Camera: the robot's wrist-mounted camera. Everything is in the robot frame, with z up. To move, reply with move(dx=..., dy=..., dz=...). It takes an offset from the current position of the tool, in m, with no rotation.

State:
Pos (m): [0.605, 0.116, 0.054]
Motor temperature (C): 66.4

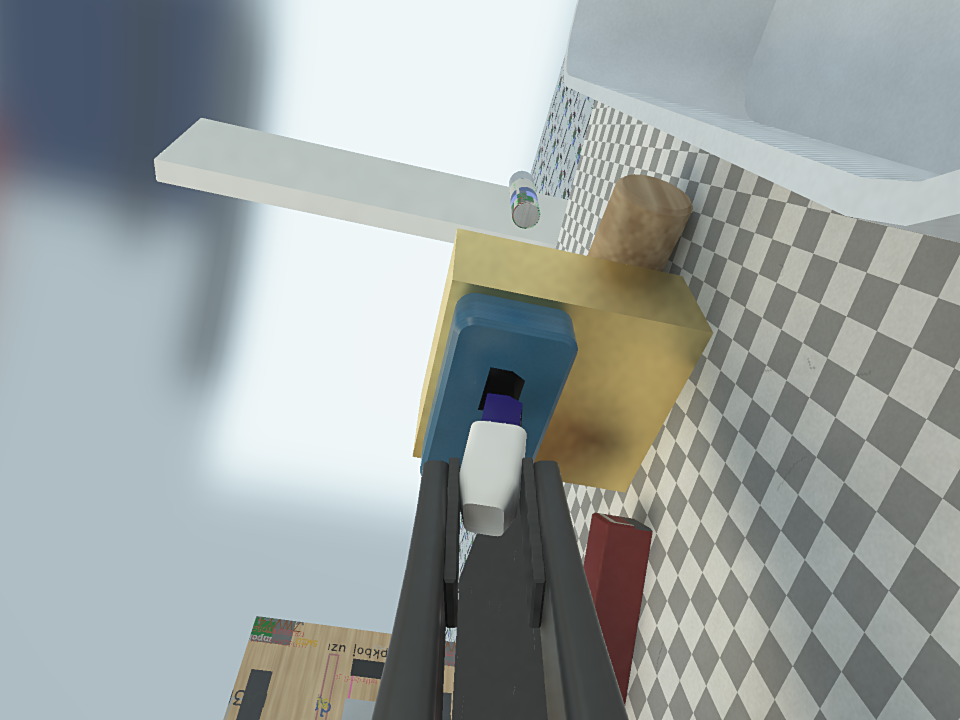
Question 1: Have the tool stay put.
move(dx=0.000, dy=0.000, dz=0.000)
